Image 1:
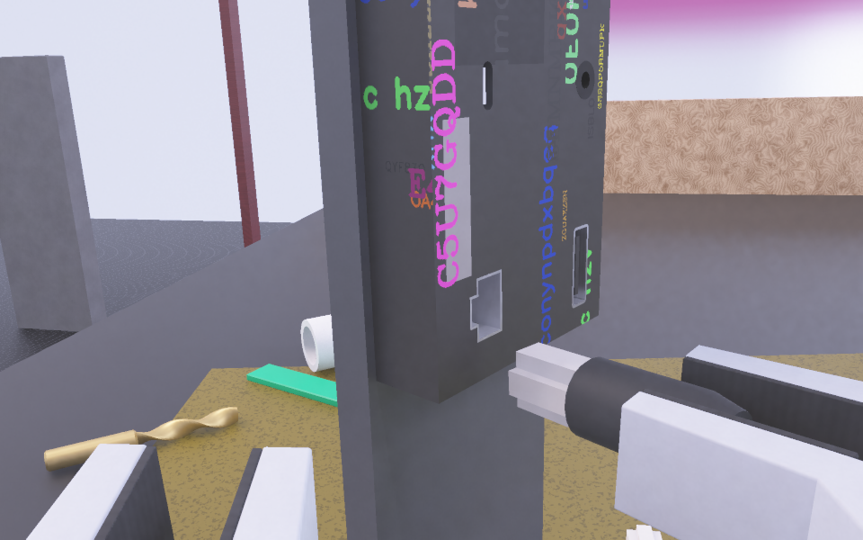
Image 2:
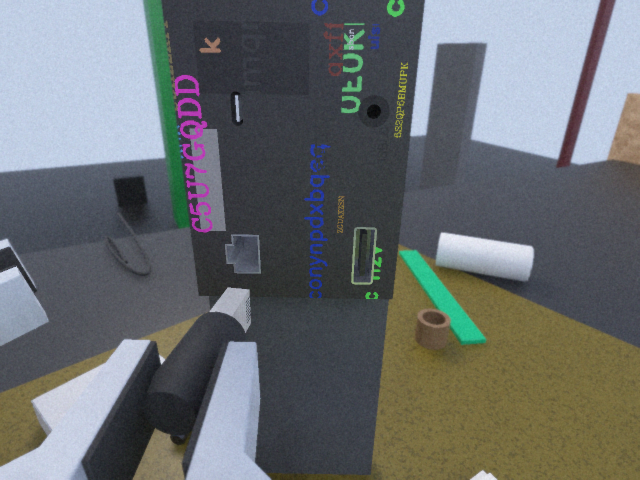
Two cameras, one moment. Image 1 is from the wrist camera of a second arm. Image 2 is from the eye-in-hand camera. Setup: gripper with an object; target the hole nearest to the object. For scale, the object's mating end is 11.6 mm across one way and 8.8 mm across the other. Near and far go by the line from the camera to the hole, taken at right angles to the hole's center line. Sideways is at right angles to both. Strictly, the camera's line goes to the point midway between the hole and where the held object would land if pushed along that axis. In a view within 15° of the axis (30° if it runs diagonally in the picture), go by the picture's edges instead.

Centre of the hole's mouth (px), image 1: (489, 305)
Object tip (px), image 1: (527, 374)
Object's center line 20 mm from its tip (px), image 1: (611, 403)
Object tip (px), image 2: (239, 304)
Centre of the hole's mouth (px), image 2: (246, 254)
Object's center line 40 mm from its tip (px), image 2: (175, 404)
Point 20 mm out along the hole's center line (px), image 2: (233, 288)
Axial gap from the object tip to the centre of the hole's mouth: 0.0099 m
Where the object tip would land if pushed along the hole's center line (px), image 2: (245, 287)
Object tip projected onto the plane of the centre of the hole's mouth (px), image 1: (487, 362)

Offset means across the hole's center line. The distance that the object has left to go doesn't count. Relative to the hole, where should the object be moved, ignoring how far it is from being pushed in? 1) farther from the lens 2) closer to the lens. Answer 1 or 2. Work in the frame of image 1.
2

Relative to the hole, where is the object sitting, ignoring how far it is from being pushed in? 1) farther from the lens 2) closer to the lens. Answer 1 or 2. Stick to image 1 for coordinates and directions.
1

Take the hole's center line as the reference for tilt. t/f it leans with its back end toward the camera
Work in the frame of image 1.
true

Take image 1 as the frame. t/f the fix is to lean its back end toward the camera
false

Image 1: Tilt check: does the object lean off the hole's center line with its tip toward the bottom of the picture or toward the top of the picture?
Up

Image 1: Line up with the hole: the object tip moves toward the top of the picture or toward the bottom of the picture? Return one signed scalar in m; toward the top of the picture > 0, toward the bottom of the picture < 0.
0.0113

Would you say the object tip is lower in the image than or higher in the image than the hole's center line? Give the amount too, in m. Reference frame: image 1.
Lower, 0.0113 m

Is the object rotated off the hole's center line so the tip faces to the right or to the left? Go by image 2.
Right
